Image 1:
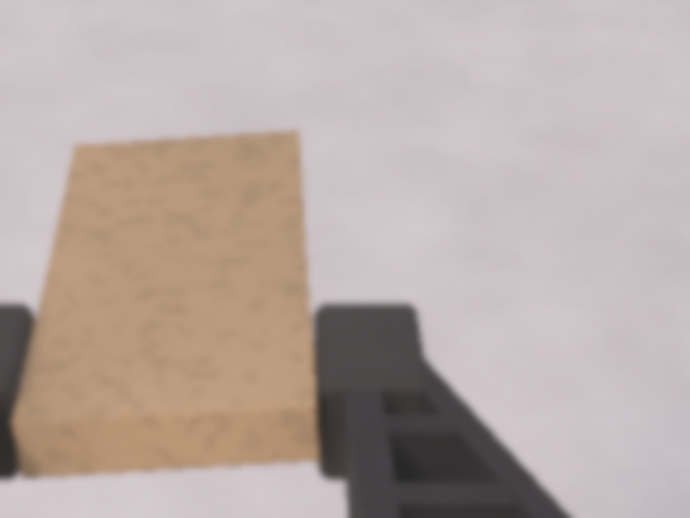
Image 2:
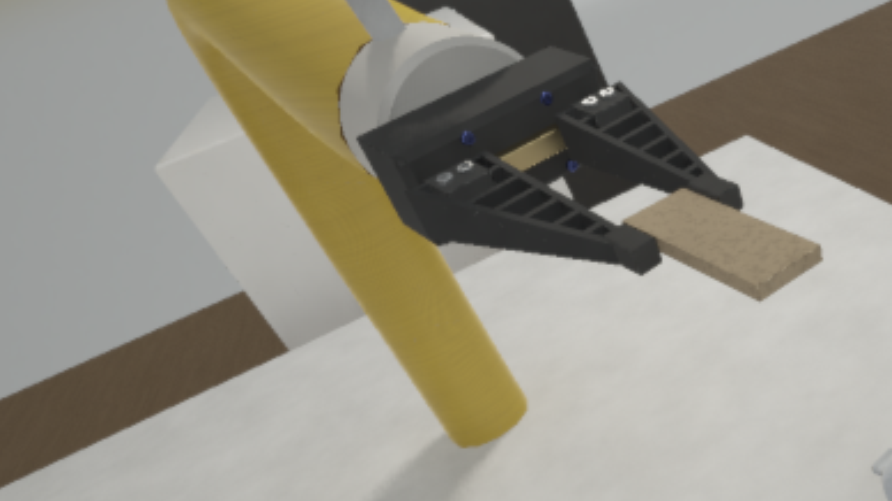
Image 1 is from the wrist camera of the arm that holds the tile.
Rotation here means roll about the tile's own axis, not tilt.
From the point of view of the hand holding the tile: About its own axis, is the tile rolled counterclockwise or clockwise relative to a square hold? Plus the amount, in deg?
4 deg counterclockwise

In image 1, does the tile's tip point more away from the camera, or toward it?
away

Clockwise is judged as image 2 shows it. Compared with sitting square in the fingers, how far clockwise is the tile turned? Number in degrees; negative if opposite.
4

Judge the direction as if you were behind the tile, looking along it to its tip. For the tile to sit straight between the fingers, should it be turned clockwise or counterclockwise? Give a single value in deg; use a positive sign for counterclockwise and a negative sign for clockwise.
-4
